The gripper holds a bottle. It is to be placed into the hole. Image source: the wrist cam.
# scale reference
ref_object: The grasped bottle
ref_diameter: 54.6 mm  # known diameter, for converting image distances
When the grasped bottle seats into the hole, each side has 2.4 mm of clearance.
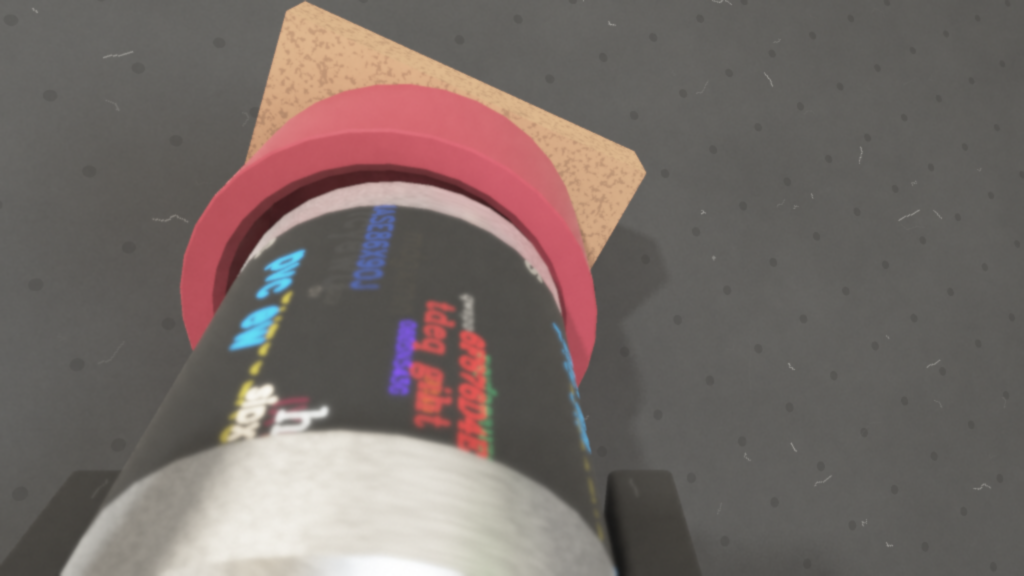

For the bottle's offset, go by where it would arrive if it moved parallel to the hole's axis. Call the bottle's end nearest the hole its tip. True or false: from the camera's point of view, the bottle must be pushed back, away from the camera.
True
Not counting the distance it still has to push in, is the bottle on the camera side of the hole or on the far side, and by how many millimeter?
On the camera side, 3.7 mm.
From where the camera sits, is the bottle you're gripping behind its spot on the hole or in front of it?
In front
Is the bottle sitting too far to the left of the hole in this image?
No
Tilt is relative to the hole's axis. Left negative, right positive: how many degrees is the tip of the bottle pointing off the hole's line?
-2.0°
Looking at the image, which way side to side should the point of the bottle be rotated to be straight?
Right
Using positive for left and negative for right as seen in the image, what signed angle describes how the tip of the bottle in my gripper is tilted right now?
2.0°
